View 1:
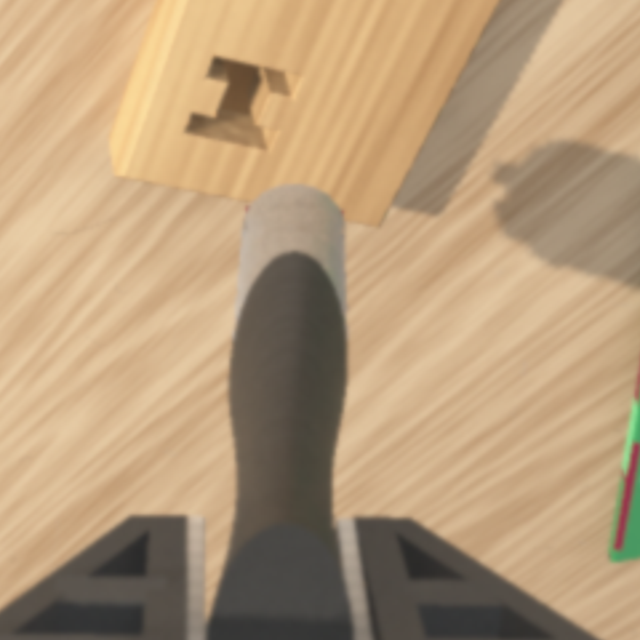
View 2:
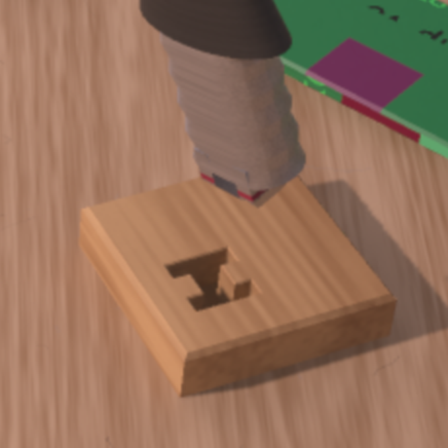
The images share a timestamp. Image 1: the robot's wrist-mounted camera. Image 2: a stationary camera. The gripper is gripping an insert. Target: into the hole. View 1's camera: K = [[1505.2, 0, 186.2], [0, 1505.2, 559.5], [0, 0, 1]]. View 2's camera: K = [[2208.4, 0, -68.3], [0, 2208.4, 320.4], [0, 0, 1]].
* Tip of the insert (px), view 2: [258, 192]
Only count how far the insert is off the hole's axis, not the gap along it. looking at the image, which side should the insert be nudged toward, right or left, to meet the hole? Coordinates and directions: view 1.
left
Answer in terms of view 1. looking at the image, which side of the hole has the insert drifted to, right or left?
right
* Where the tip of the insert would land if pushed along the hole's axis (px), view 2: [246, 283]
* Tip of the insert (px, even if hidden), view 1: [292, 234]
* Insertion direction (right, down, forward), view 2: [0.00, 0.71, 0.70]
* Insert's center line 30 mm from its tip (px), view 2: [215, 28]
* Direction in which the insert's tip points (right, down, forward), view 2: [0.29, 0.72, 0.63]
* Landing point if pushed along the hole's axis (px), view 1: [267, 133]
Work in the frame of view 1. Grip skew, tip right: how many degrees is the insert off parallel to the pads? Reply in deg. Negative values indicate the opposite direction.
4
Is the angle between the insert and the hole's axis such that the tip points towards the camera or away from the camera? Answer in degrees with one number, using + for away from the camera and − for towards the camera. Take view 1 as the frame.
16
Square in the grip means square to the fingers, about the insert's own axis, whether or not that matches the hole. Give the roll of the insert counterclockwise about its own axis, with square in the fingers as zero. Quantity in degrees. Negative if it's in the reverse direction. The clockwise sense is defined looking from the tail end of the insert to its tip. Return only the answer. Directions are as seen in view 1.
0
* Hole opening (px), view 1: [242, 106]
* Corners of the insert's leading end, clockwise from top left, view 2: [235, 196], [258, 177], [282, 188], [258, 208]
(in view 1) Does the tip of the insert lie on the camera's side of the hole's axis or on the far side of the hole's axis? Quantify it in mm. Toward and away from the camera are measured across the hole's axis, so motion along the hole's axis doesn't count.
Far side, 4.7 mm
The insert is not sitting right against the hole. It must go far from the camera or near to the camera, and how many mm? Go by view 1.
Near to the camera, by 4.7 mm.
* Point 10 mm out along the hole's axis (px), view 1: [255, 159]
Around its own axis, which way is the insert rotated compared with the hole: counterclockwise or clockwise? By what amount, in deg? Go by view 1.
Counterclockwise, 18°
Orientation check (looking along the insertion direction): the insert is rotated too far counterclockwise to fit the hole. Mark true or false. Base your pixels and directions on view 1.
True
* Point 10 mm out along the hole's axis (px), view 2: [218, 229]
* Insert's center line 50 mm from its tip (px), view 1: [283, 502]
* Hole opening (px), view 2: [212, 278]
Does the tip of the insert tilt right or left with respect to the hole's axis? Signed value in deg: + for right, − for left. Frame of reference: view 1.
7
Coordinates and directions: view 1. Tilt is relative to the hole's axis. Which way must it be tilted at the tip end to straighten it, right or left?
left
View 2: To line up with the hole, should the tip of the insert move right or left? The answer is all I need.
Left
